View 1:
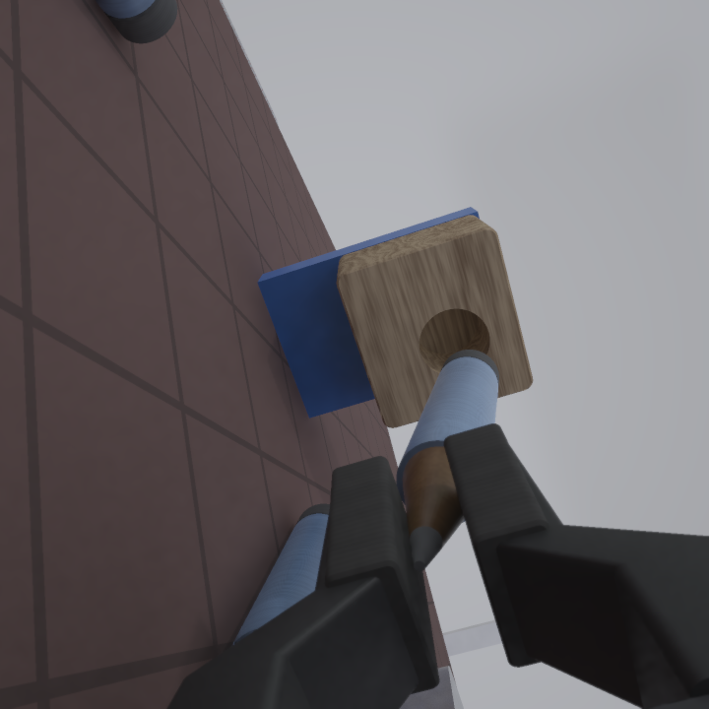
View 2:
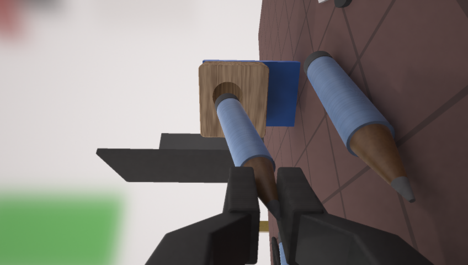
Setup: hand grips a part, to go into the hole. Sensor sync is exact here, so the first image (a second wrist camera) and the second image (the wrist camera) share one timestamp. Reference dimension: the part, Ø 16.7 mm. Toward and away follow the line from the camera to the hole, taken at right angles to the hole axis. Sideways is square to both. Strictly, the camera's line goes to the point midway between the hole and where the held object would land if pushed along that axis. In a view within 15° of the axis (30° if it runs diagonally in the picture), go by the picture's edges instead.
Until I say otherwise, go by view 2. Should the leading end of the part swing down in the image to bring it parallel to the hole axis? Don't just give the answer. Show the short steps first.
Leading end at (226, 104)
50 mm back along its center line: (244, 142)
If it were straight, that would be at (224, 128)
The difference has a component of 15.6 px down in the image
At about 1.87 px/mm, that's 15.6 / 1.87 = 8.3 mm
Its back end leans asin(8.3 / 50) = 10° that way, so its leading end points up in the image
Final answer: Yes
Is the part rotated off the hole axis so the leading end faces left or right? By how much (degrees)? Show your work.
Leading end at (226, 104)
50 mm back along its center line: (244, 142)
If it were straight, that would be at (224, 128)
The difference has a component of 19.8 px right
At about 2.0 px/mm, that's 19.8 / 2.0 = 9.9 mm
Its back end leans asin(9.9 / 50) = 11° that way, so its leading end points left
Final answer: Left, 11°
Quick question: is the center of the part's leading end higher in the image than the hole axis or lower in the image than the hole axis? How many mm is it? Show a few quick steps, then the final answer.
Leading end at (226, 104), hole at (227, 97)
Gap along the axis ≈ 27.9 mm
Pushed straight in, it lands at (227, 95)
Its miss has a component of 1.4 px up in the image
Scale that way ≈ 1.28 px/mm
Offset = 1.4 / 1.28 = 1.1 mm
Final answer: Higher, 1.1 mm
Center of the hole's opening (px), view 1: (454, 343)
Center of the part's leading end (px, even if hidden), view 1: (469, 376)
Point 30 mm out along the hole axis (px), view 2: (226, 106)
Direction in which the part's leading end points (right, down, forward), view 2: [-0.20, -0.49, 0.85]
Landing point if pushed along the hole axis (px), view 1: (455, 346)
